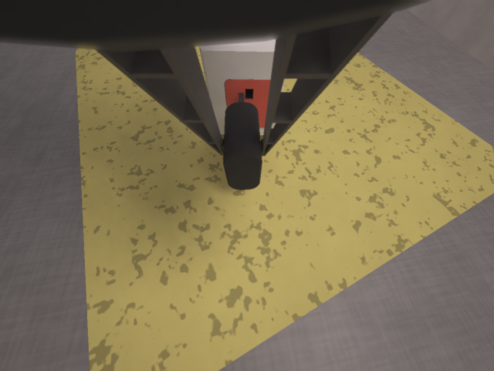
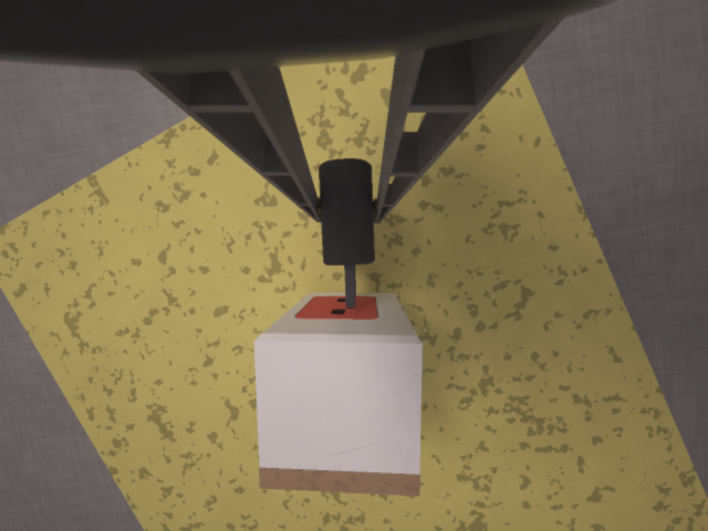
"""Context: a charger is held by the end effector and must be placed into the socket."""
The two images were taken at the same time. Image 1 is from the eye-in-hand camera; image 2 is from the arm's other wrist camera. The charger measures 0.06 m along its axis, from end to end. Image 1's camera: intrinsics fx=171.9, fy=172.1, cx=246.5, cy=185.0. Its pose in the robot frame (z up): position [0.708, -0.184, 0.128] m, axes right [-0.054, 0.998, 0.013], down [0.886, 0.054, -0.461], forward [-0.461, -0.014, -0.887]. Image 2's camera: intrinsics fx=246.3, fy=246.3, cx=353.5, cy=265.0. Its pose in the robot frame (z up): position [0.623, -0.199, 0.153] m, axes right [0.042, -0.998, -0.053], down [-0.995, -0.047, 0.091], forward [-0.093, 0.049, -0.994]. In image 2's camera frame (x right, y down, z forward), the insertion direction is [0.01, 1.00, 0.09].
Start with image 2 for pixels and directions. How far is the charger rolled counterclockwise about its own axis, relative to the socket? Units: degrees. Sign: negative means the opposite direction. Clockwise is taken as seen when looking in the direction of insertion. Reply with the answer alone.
2

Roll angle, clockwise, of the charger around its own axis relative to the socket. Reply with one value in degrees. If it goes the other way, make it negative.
-2

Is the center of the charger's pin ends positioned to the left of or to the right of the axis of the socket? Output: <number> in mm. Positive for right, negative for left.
5.3

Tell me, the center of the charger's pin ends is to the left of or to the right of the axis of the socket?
right

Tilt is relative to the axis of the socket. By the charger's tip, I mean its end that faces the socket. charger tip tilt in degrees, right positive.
2

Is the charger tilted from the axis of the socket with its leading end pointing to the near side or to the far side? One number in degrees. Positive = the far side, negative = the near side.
-1
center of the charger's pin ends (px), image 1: (241, 109)
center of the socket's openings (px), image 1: (248, 107)
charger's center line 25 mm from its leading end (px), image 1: (242, 133)
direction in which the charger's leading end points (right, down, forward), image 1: [-0.03, -0.89, 0.45]
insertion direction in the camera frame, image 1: [0.01, -0.89, 0.46]
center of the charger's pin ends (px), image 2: (351, 301)
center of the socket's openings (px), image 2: (340, 305)
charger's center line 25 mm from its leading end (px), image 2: (349, 249)
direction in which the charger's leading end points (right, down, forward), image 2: [0.04, 1.00, 0.08]
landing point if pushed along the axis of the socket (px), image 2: (351, 305)
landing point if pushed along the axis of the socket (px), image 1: (242, 107)

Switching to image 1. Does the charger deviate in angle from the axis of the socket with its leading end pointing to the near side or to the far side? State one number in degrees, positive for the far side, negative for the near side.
-1
